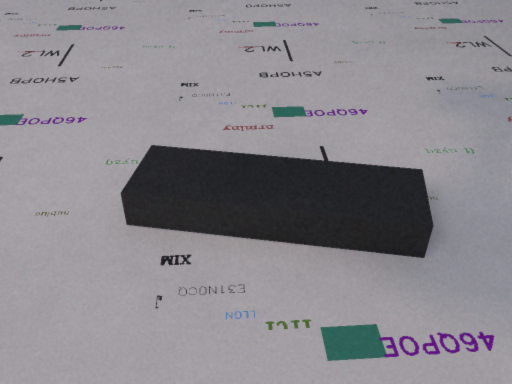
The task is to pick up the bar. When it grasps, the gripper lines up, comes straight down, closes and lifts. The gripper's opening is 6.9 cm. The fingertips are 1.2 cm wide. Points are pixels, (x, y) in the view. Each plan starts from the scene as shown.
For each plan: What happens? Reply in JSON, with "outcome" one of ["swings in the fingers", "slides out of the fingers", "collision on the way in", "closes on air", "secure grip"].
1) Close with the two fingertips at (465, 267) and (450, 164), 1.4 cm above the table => {"outcome": "closes on air"}
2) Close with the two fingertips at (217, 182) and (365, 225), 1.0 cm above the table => {"outcome": "collision on the way in"}
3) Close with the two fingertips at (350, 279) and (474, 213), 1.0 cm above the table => {"outcome": "slides out of the fingers"}
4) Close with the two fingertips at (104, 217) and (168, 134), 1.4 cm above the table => {"outcome": "secure grip"}
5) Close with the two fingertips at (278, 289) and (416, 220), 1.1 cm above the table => {"outcome": "collision on the way in"}
